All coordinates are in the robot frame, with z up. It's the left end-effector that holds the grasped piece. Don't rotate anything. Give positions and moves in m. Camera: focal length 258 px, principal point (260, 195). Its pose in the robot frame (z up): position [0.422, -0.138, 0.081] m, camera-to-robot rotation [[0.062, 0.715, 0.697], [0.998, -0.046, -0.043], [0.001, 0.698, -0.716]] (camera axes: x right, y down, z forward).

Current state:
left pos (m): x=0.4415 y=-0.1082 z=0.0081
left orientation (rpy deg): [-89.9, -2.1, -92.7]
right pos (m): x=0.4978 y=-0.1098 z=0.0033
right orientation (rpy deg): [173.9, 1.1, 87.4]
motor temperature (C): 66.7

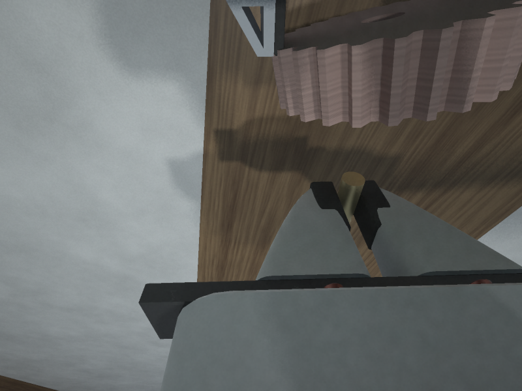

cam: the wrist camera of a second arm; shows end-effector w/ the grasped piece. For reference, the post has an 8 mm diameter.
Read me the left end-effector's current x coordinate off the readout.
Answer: 0.4415 m
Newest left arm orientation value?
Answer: [-89.9, -2.1, -92.7]
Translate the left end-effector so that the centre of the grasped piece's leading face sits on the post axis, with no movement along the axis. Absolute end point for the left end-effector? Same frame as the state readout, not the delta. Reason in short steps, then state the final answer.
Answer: Now at x=0.4415 y=-0.1082 z=0.0081
Move by x=0.0000 y=0.0002 z=0.0019
x: 0.4415 + 0.0000 = 0.4415
y: -0.1082 + 0.0002 = -0.1080
z: 0.0081 + 0.0019 = 0.0100
Final answer: x=0.4415 y=-0.1080 z=0.0100
